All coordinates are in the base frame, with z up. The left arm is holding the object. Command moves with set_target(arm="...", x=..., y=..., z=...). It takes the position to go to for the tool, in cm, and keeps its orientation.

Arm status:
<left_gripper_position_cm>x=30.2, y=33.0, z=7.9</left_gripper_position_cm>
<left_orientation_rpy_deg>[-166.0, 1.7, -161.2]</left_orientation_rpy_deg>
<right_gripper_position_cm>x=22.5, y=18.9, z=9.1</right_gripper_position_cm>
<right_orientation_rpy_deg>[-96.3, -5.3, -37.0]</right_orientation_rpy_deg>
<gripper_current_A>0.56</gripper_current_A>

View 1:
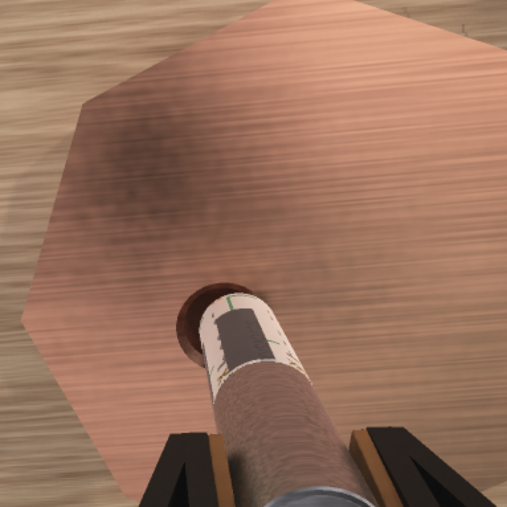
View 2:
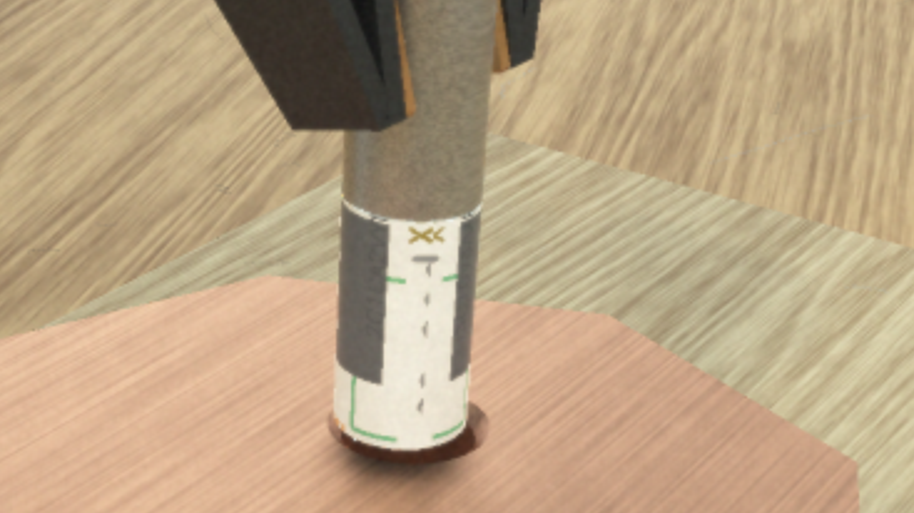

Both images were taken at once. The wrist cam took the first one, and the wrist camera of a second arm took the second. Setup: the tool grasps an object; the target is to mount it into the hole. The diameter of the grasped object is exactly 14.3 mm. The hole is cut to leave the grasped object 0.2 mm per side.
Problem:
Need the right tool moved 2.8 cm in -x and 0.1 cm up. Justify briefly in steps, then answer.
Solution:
Now at x=22.5, y=18.9, z=9.1
Move by x=-2.8, y=0.0, z=0.1
x: 22.5 - 2.8 = 19.7
y: 18.9 + 0.0 = 18.9
z: 9.1 + 0.1 = 9.2
Answer: set_target(arm="right", x=19.7, y=18.9, z=9.2)
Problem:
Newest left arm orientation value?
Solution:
[-166.0, 1.7, -161.2]
